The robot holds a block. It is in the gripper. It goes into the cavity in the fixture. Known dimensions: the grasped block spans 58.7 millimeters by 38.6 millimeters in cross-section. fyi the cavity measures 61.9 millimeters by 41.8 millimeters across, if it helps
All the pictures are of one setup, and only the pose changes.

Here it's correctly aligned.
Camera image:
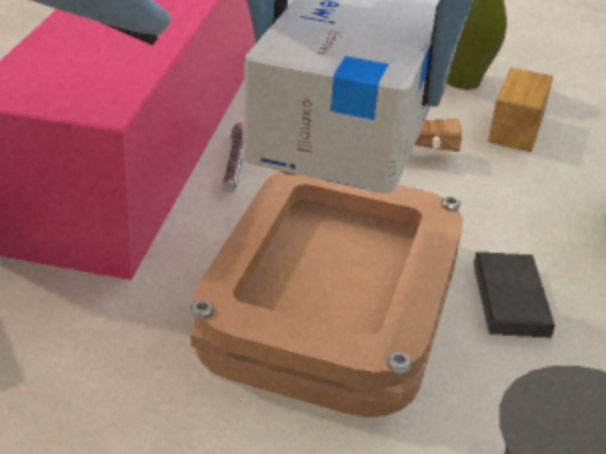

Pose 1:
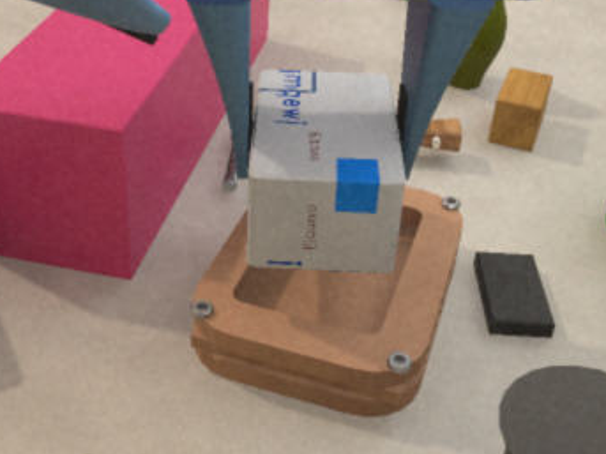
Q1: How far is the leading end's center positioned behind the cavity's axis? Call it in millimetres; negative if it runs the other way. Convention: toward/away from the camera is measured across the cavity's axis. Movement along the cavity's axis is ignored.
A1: 2.5
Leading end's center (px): (319, 207)

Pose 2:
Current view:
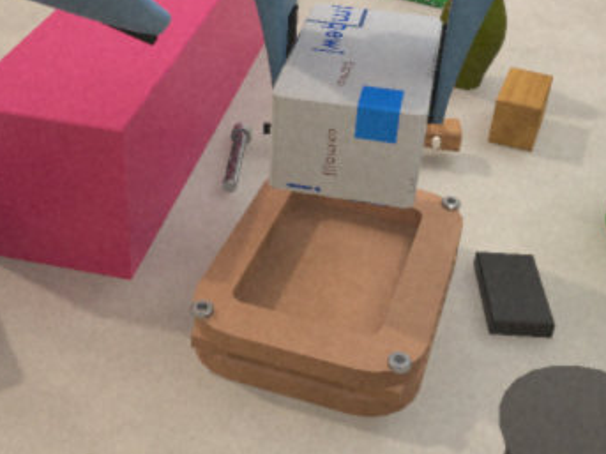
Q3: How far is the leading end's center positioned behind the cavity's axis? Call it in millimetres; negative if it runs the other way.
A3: 13.7
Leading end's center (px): (354, 143)

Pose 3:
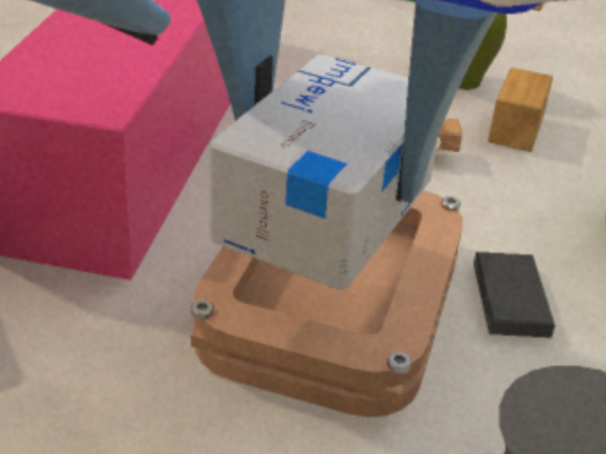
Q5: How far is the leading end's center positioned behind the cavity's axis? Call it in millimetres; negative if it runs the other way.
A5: -12.4
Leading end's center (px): (325, 208)

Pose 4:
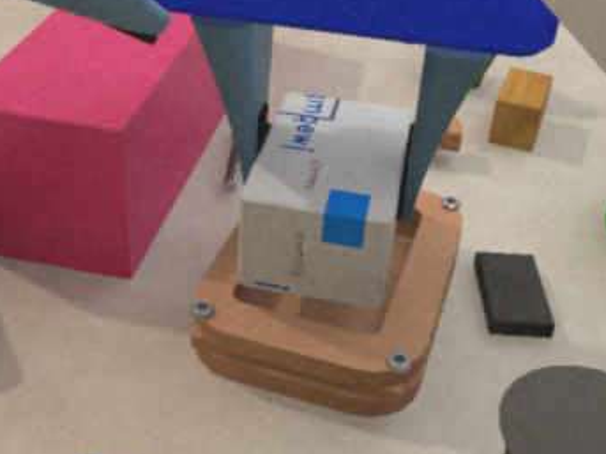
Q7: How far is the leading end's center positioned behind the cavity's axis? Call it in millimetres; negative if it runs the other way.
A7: 0.2
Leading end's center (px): (325, 234)

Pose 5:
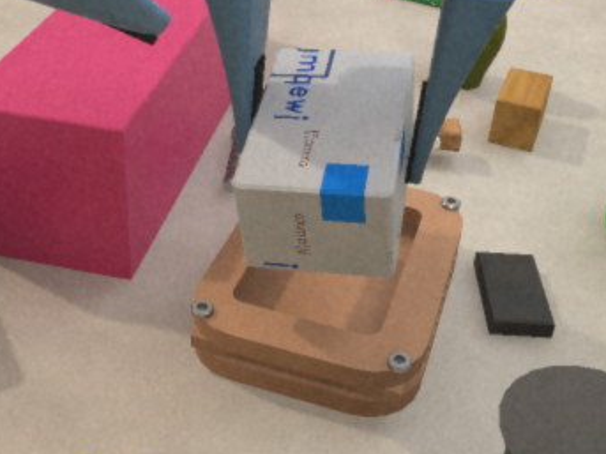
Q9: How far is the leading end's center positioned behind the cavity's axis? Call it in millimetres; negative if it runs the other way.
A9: -2.7
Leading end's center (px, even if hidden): (335, 196)

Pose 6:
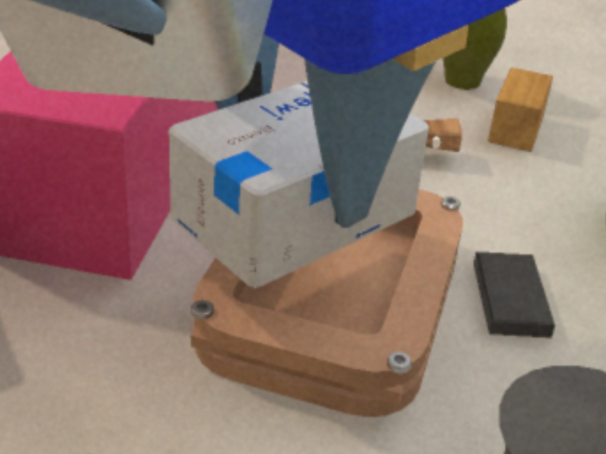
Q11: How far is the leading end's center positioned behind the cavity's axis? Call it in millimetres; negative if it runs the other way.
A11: -6.3
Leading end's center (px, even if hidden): (294, 216)
